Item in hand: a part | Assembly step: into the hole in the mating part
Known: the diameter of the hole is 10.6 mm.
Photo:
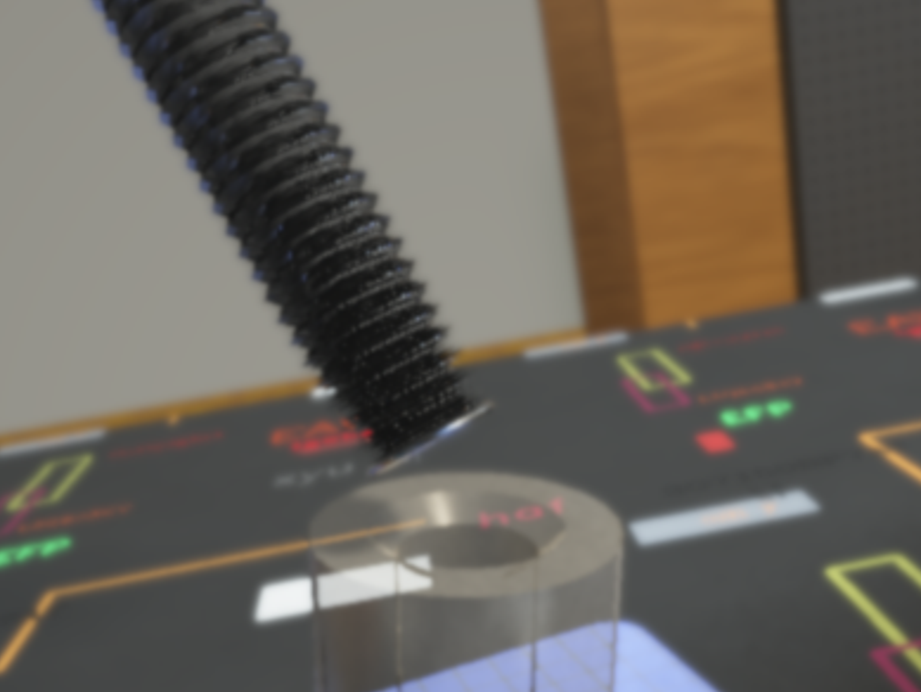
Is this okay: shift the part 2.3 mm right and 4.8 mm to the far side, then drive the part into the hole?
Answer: Not yet. Swing the part's rear end 29° right and 18° to the near side, pivoting on its tip. Then make that move, and slide it straight in.
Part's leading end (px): [433, 444]
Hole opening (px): [466, 526]
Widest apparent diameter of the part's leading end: 145 px
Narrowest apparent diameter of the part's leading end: 1 px
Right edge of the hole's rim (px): [538, 526]
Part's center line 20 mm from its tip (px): [278, 172]
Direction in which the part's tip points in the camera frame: [0.49, 0.87, 0.10]
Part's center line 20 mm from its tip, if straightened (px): [429, 123]
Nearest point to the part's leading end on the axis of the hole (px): [466, 422]
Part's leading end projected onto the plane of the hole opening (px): [434, 554]
